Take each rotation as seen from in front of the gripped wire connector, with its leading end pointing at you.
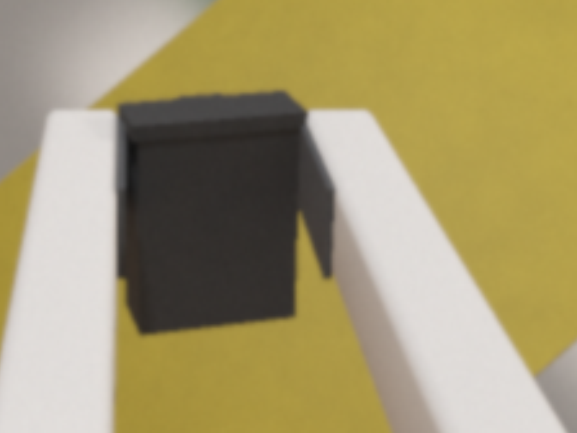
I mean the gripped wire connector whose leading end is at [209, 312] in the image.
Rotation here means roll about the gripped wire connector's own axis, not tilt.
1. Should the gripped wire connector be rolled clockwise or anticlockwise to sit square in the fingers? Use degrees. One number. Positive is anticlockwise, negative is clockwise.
+12
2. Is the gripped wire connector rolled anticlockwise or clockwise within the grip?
Clockwise
